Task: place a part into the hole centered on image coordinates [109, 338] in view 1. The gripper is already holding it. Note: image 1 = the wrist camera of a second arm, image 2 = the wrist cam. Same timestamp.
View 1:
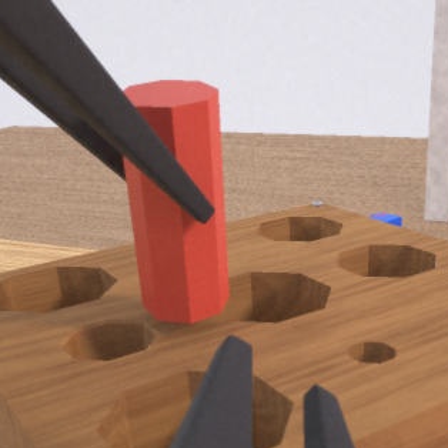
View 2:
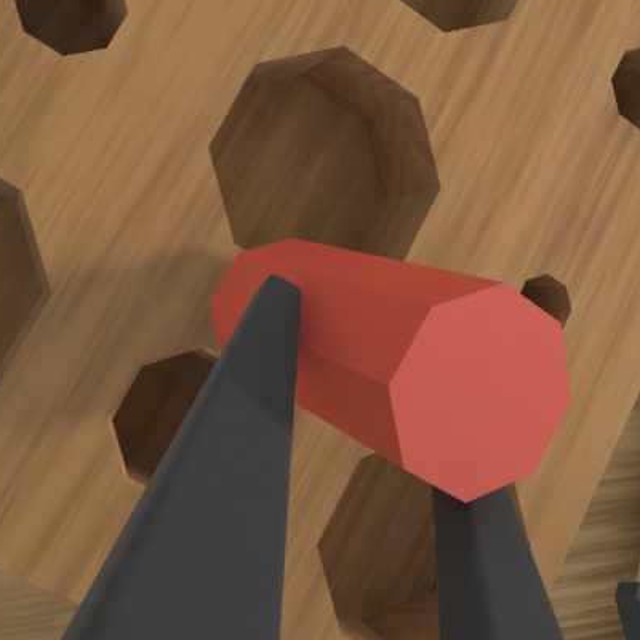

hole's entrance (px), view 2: (191, 426)
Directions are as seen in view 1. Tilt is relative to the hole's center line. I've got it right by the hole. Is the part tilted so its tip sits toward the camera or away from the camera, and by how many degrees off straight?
Tip away from the camera, 9°
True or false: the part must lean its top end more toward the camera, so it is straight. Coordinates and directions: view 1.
False
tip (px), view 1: (186, 300)
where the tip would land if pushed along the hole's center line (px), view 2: (269, 310)
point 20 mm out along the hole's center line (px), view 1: (101, 284)
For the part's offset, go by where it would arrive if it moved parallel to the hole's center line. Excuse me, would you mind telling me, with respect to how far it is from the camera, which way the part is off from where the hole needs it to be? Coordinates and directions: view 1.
Too far from the camera
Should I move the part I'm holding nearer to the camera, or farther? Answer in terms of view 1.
I should move it nearer.
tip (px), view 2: (279, 311)
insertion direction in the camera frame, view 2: [-0.36, 0.00, 0.93]
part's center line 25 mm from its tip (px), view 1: (180, 236)
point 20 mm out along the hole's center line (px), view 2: (213, 441)
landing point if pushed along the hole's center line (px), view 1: (188, 320)
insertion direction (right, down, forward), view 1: [0.05, 0.91, 0.42]
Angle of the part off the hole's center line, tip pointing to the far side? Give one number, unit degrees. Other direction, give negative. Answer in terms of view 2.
-8
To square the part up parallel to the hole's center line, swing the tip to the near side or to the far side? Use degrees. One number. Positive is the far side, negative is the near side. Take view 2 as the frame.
8
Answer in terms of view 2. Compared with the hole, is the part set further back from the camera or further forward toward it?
Further back
